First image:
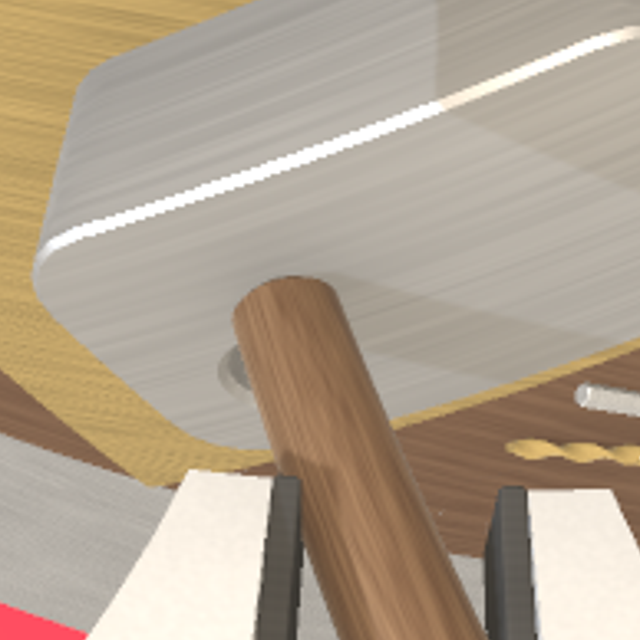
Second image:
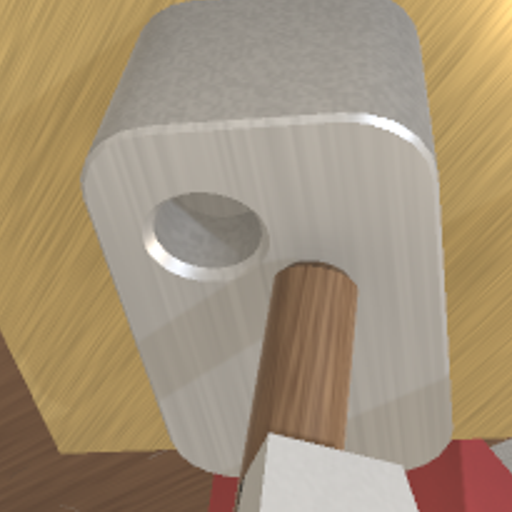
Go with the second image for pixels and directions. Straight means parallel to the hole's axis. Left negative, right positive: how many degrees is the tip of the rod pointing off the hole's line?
4°
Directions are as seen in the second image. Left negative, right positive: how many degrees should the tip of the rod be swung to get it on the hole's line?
-4°
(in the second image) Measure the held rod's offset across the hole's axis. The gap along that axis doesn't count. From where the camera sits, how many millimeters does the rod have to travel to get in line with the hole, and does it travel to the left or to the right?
14 mm, to the left
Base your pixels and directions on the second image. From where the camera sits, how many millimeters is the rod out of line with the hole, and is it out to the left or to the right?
14 mm, to the right
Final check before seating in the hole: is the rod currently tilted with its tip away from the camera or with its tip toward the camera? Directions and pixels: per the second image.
It is tilted with its tip 14° toward the camera.
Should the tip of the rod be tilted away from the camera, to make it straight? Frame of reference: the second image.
Yes
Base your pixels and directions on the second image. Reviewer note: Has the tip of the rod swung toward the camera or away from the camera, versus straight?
The tip has swung 14° toward the camera.
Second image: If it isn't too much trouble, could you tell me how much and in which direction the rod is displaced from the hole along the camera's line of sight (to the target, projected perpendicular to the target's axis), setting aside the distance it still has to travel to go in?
3 mm away from the camera
